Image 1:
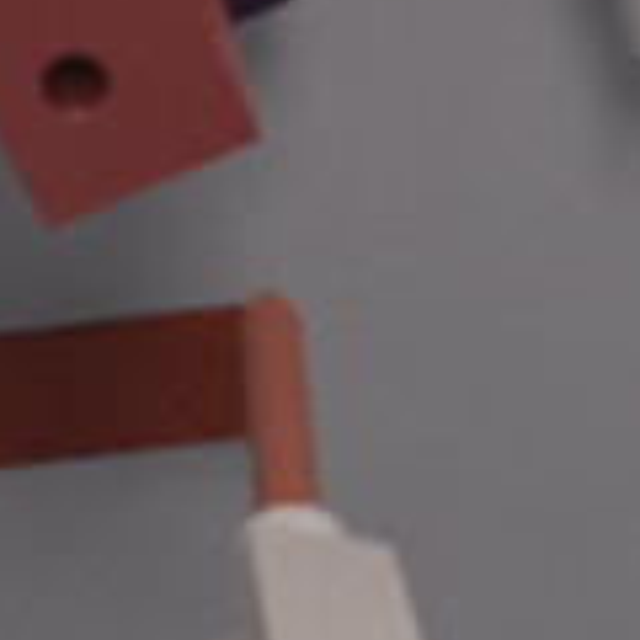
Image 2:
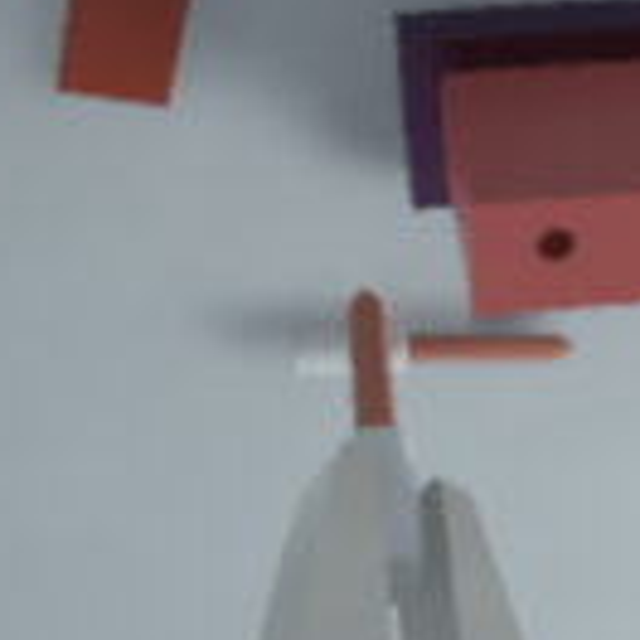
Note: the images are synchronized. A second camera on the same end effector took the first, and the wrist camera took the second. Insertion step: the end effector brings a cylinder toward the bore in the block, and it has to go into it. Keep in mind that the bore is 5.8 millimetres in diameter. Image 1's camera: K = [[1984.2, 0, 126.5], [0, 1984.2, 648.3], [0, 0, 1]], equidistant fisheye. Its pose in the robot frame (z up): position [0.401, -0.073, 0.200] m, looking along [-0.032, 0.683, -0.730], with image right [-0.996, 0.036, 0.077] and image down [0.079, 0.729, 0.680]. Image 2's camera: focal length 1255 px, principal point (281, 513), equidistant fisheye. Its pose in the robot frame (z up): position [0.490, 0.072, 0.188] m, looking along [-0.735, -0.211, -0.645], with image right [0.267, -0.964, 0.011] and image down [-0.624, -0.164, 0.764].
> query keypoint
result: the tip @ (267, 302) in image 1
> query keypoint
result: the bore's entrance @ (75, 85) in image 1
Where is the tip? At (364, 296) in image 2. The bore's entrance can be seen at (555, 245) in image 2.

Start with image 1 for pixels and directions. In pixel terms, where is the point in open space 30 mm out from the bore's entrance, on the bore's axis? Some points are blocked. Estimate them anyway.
(98, 269)
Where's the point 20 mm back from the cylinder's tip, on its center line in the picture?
(280, 438)
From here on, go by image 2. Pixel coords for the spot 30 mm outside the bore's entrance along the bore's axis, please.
(594, 391)
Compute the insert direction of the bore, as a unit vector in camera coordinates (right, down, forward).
[-0.01, -0.76, 0.64]
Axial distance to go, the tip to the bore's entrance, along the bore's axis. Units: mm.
0.3 mm
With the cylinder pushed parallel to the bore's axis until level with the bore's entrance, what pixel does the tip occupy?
(364, 295)
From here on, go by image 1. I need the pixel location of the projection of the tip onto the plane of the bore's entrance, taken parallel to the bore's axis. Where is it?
(267, 300)
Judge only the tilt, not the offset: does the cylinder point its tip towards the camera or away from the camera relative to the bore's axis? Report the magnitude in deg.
1° towards
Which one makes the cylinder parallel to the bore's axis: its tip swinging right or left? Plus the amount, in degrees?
5° left
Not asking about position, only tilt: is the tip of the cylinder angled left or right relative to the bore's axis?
right
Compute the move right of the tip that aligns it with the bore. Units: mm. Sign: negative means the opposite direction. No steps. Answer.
-13.0
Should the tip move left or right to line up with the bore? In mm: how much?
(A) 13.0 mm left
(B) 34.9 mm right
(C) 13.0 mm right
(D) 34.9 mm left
A
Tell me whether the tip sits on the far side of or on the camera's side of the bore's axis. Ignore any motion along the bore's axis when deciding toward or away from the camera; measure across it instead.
far side
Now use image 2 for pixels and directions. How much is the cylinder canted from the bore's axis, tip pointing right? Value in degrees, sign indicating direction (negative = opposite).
-1
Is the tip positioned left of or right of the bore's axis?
left
